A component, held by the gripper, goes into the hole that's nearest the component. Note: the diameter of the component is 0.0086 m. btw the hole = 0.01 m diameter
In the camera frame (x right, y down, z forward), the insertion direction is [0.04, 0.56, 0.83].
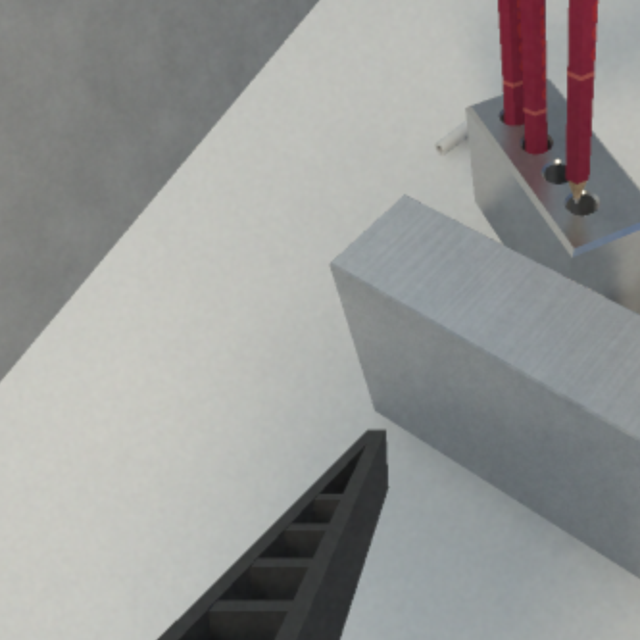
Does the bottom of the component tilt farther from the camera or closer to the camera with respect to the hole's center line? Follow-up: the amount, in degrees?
farther, 5°
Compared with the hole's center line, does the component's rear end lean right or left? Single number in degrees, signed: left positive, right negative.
0
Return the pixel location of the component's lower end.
(576, 203)
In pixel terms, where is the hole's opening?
(582, 202)
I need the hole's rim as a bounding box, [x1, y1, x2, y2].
[566, 192, 597, 213]
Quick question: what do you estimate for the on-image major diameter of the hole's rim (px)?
30 px
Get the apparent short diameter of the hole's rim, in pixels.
22 px
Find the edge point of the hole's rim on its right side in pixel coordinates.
(597, 203)
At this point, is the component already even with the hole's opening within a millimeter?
yes
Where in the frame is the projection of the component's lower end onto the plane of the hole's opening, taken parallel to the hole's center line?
(576, 203)
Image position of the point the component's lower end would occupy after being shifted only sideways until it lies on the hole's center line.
(582, 202)
